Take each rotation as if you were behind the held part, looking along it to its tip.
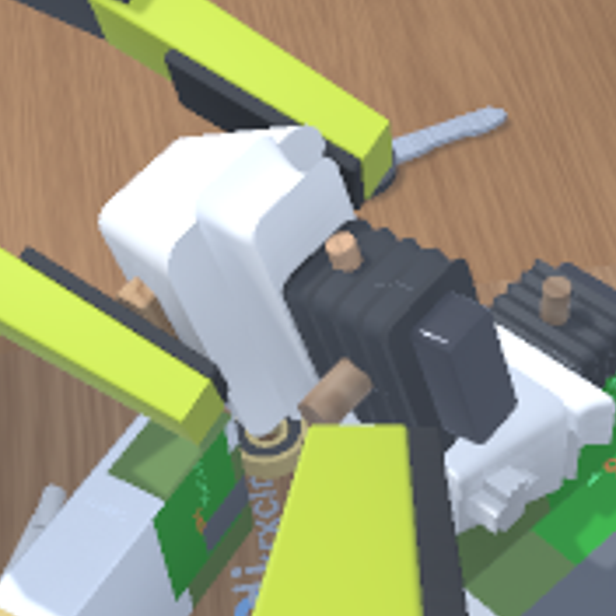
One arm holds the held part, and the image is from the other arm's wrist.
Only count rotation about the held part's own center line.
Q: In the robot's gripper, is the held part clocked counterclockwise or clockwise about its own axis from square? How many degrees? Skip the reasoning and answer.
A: counterclockwise, 14 degrees
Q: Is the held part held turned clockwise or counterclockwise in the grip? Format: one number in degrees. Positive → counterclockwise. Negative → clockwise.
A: 14
